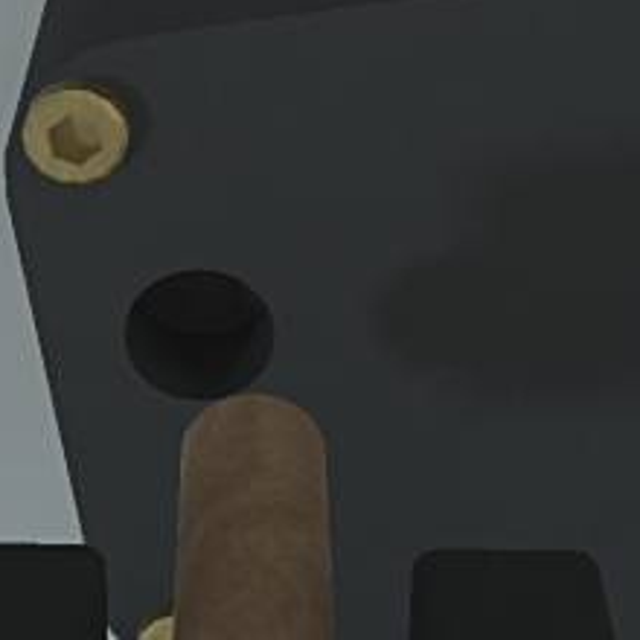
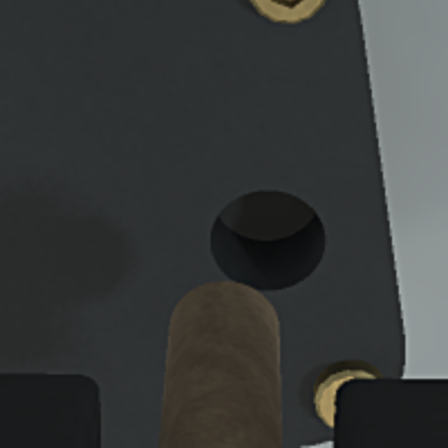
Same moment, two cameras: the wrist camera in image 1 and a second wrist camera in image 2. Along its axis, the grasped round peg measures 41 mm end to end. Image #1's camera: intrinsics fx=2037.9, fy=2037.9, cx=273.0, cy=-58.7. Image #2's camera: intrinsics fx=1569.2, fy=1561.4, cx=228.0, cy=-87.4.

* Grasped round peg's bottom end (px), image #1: (253, 453)
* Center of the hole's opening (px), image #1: (199, 336)
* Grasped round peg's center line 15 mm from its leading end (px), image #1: (253, 629)
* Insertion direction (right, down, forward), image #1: [0.00, -0.36, 0.93]
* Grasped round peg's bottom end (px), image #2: (224, 329)
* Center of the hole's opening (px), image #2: (267, 241)
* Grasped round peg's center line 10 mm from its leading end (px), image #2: (221, 404)
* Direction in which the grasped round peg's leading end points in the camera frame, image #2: [0.02, -0.29, 0.96]
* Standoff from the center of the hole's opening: 13.2 mm
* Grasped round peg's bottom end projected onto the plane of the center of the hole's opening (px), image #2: (225, 241)
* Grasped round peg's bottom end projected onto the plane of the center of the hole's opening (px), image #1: (255, 336)
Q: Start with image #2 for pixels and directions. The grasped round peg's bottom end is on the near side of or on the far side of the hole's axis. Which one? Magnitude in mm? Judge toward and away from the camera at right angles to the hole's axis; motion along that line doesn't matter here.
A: Near side, 0.1 mm
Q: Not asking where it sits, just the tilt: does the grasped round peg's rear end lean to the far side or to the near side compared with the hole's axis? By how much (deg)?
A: Near side, 2°
